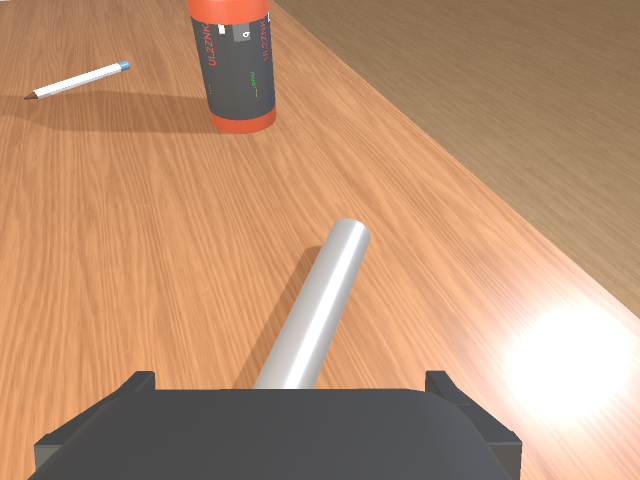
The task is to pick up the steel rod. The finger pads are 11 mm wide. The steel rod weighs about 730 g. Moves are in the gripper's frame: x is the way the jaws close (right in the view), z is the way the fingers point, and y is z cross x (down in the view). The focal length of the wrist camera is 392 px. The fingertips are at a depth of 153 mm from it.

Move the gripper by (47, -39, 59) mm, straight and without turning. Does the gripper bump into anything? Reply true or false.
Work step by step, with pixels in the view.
Path of the gripper's tip: (291, 387) to (386, 263)
Height above the table: 59 mm to 51 mm
Nothing is in the way.
Answer: false
